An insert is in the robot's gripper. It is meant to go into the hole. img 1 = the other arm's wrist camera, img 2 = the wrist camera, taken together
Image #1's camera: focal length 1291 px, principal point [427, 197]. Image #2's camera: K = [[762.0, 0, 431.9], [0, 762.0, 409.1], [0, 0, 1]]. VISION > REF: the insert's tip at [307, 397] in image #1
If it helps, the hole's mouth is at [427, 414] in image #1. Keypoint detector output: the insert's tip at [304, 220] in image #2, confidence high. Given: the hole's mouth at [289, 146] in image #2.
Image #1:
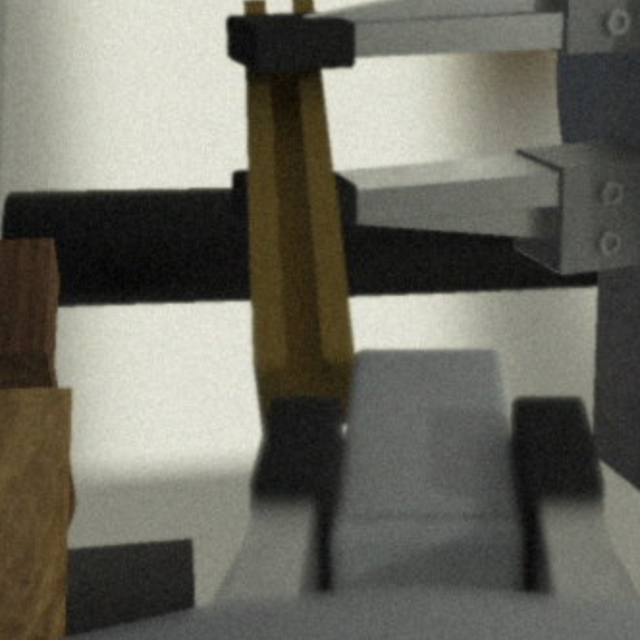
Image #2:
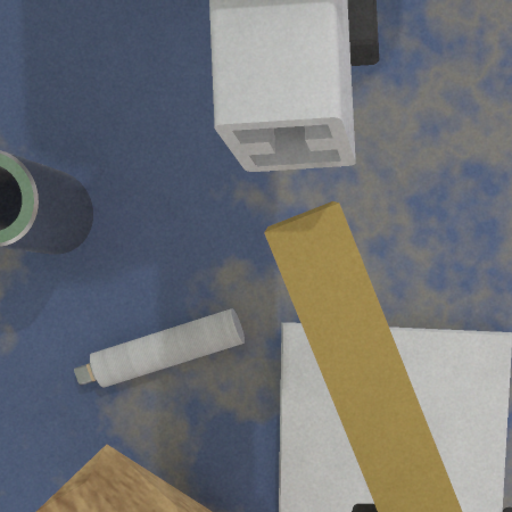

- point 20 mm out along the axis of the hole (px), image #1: [427, 336]
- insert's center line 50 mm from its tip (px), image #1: [289, 143]
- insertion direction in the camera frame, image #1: [0.00, 0.31, -0.95]
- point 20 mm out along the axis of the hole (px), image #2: [297, 302]
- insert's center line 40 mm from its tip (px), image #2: [407, 476]
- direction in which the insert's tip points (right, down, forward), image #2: [-0.37, -0.93, -0.07]
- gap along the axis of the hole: 5.4 mm
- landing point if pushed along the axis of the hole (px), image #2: [303, 183]
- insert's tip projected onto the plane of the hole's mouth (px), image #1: [303, 421]
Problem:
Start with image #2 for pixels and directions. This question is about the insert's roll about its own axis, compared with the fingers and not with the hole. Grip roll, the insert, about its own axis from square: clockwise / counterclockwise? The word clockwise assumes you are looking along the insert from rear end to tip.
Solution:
clockwise
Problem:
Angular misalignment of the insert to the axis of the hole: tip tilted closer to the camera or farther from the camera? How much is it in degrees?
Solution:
closer, 4 deg
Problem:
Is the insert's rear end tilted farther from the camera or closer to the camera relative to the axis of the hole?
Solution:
farther
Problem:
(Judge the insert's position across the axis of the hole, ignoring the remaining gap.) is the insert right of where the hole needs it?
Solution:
yes
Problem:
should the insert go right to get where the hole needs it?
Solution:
no
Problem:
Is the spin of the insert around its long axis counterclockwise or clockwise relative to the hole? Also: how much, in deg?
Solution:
clockwise, 2 deg
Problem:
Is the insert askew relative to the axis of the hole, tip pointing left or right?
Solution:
left
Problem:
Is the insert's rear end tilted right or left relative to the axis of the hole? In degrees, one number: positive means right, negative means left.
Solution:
19
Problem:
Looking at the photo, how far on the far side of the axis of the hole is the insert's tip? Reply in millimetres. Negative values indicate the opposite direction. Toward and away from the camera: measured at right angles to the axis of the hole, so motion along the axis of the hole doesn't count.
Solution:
13.1
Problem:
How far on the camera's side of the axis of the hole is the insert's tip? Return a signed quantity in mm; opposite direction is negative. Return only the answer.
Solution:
-13.1
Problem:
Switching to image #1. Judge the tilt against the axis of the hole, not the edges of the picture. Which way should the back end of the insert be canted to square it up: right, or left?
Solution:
It should be canted right.
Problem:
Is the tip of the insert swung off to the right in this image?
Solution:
Yes.
